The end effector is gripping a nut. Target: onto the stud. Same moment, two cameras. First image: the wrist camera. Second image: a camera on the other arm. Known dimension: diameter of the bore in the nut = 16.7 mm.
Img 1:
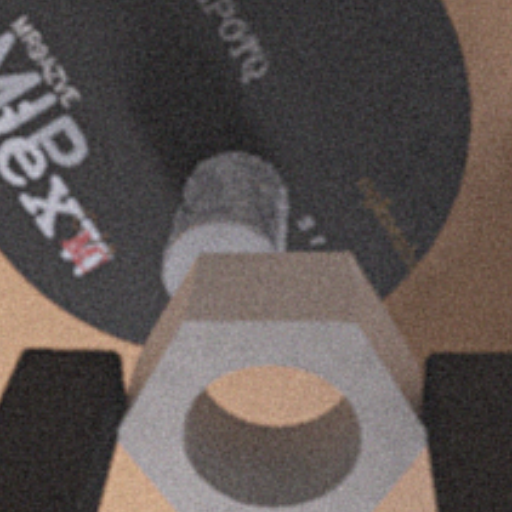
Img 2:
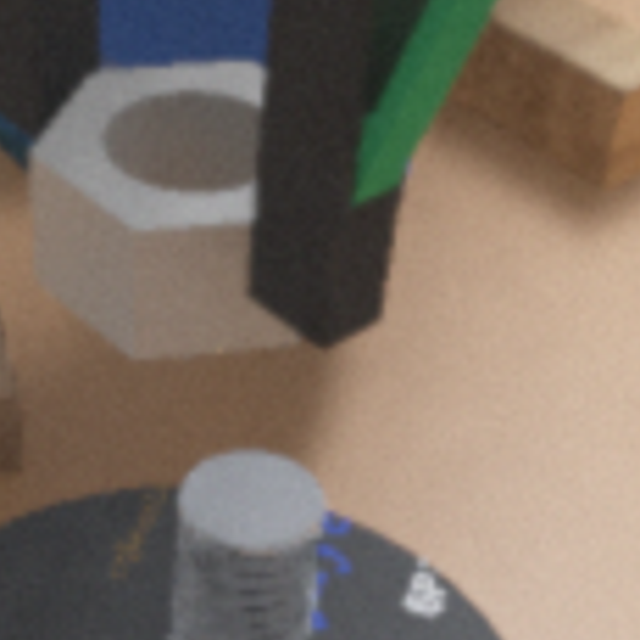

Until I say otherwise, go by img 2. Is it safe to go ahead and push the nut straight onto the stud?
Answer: Not yet. Shift the nut 7.8 mm to the right and 3.5 mm toward the viewer. Then slide it straight on.
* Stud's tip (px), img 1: x=222, y=275
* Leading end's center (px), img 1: x=276, y=361
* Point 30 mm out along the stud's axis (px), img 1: x=198, y=413
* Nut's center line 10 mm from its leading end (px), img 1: x=273, y=417
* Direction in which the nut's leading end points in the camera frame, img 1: [-0.01, -0.43, 0.90]
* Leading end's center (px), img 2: x=190, y=270
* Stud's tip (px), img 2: x=252, y=497
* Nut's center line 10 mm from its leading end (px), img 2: x=193, y=176
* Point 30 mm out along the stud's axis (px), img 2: x=275, y=251
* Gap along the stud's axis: 25.0 mm
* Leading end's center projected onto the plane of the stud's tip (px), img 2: x=180, y=470
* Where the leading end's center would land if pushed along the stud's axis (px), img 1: x=283, y=253
